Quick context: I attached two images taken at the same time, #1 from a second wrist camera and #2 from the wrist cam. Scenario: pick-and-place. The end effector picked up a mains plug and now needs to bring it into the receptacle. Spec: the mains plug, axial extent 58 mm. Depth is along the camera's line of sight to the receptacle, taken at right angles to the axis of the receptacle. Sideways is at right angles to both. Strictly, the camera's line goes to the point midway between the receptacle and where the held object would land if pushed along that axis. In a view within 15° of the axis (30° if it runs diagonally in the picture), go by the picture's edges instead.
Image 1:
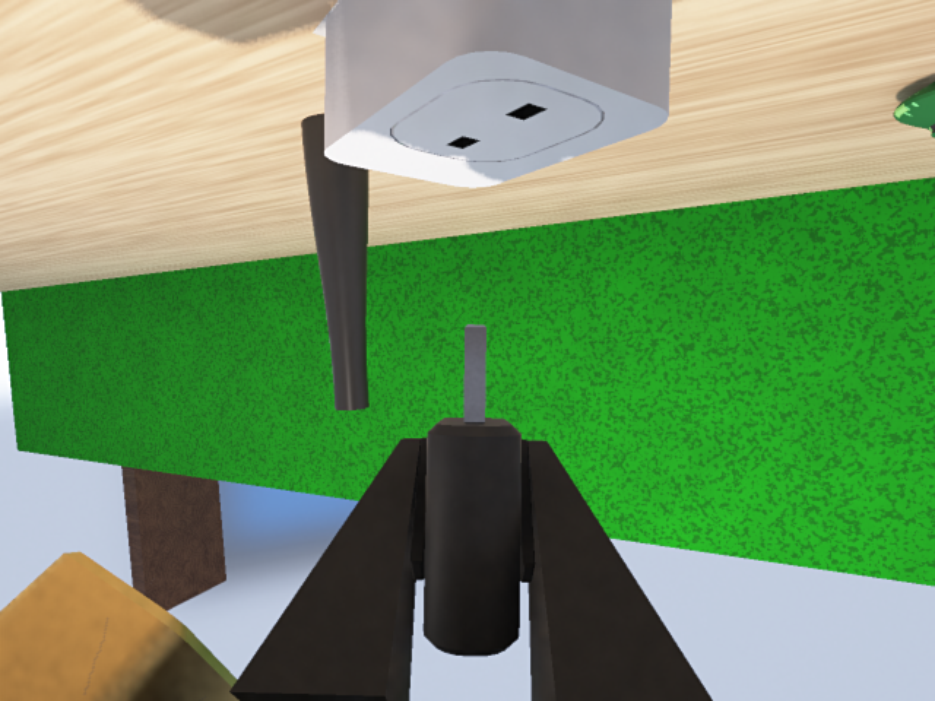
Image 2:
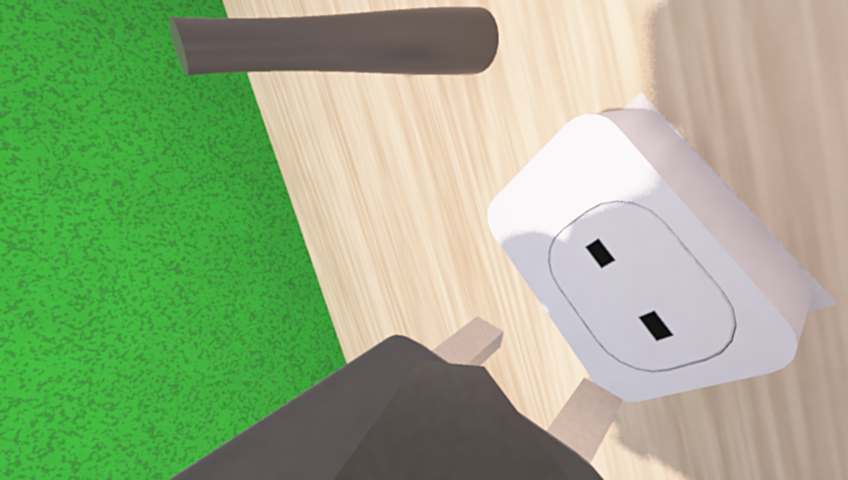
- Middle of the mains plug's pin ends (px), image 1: (475, 332)
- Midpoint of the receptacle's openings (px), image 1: (492, 128)
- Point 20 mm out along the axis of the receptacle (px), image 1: (490, 224)
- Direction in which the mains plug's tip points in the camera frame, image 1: [0.02, -1.00, 0.07]
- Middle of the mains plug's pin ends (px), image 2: (540, 359)
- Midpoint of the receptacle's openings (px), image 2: (626, 288)
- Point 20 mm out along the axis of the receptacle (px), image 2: (590, 319)
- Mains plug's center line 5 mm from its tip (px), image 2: (526, 374)
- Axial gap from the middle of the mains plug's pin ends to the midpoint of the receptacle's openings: 42.8 mm
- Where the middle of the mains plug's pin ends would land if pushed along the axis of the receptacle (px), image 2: (633, 281)
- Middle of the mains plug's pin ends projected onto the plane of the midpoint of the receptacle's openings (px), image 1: (479, 127)
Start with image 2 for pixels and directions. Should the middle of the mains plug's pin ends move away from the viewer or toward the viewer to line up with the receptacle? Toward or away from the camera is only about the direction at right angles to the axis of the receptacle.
Away
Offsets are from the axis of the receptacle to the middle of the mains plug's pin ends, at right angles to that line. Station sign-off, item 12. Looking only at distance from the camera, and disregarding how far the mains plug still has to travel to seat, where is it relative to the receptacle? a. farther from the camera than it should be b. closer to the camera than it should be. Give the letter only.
b
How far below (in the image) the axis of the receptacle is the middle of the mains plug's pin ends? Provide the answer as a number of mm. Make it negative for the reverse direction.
-0.3
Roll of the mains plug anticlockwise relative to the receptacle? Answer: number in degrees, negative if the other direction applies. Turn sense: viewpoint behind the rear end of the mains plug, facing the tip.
35
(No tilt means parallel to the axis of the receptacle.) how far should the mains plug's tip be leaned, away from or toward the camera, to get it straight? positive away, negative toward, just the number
-2°
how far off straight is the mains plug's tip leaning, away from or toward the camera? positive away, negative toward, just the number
+2°
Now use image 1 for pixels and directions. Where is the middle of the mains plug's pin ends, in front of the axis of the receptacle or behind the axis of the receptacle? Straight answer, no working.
In front
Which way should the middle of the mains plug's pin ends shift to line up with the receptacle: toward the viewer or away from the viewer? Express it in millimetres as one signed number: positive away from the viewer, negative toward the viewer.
0.8
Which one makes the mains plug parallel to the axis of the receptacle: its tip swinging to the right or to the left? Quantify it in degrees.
0°
